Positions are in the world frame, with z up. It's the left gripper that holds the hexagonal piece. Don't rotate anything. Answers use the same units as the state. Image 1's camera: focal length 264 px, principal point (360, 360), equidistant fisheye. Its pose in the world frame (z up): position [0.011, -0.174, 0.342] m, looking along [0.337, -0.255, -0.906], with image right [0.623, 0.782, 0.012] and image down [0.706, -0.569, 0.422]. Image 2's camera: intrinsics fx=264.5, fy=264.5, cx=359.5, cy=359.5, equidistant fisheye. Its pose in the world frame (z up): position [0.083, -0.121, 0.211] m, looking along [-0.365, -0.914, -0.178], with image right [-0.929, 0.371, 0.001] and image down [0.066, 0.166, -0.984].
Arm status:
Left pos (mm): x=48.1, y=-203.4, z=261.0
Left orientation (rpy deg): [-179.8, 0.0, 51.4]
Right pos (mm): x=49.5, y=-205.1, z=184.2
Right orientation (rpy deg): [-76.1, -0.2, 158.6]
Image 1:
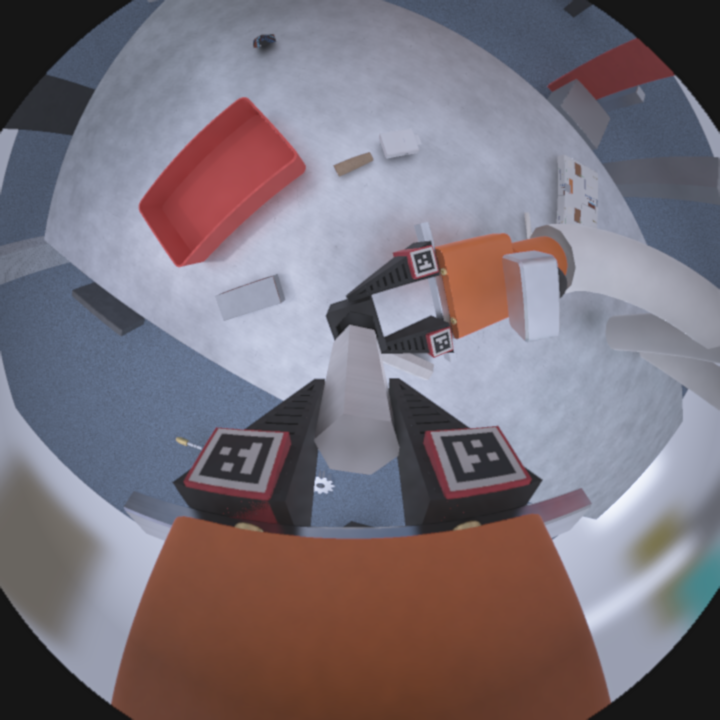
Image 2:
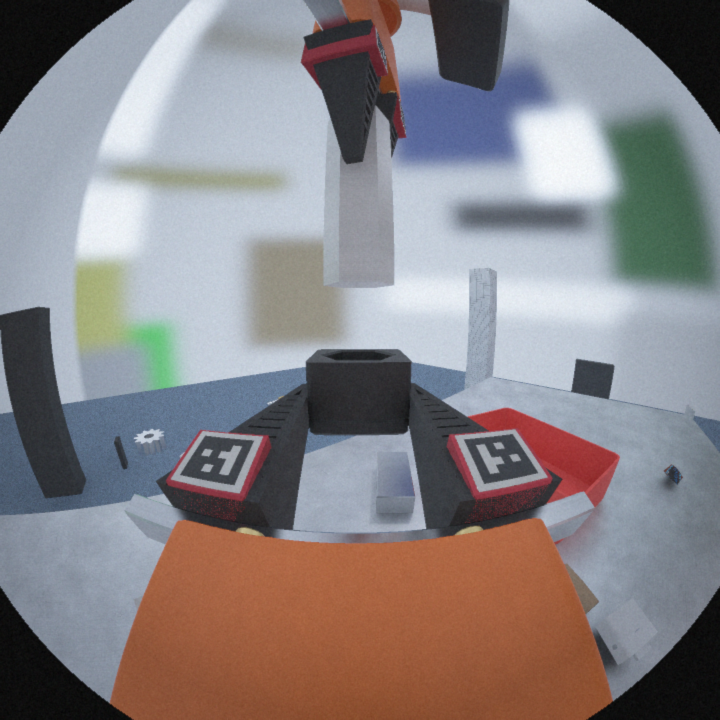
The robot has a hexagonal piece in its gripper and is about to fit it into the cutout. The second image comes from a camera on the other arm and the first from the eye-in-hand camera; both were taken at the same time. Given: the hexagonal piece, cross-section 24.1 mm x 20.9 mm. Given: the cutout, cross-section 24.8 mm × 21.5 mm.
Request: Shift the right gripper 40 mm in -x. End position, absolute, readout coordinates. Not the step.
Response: x=9.5, y=-205.1, z=184.2
